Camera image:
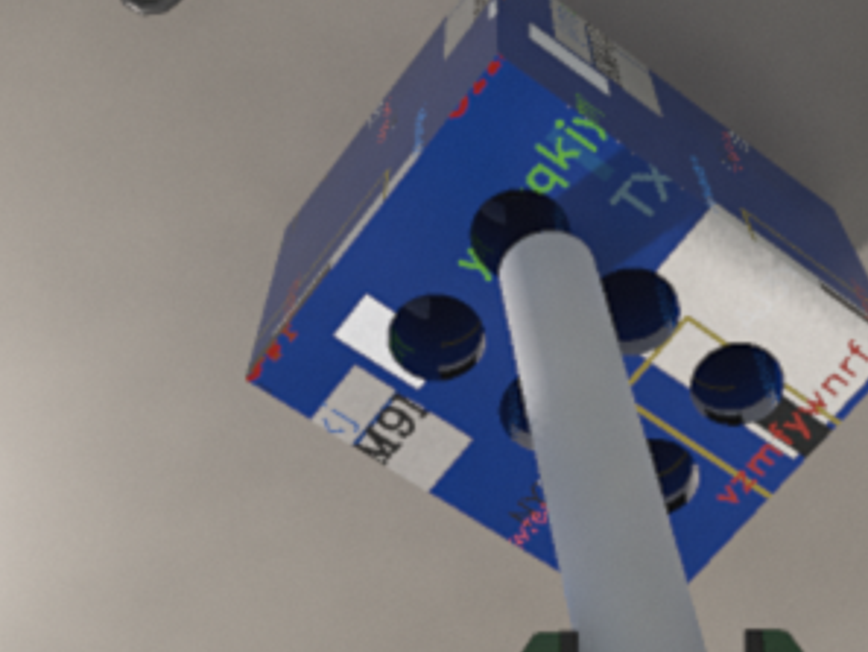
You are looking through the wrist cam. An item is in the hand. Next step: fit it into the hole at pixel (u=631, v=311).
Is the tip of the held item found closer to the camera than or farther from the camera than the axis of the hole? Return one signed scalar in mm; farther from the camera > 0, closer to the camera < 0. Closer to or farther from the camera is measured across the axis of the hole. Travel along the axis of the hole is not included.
-9

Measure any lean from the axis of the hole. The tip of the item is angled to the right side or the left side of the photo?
It is angled to the left side.

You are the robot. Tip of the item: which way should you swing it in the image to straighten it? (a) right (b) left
a

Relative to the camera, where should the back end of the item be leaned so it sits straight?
Toward the camera

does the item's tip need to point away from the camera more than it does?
yes

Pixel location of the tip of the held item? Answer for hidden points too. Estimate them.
[546, 268]

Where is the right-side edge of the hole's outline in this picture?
[680, 305]

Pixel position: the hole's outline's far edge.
[637, 355]

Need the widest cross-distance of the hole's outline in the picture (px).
99

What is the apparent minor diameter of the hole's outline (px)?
88

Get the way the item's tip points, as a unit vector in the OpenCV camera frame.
[-0.17, -0.58, 0.79]

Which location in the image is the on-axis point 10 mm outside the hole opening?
[638, 344]

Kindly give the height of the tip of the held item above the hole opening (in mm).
1

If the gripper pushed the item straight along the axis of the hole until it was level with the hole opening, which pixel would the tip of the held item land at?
[546, 264]

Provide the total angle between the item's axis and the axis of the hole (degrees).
12
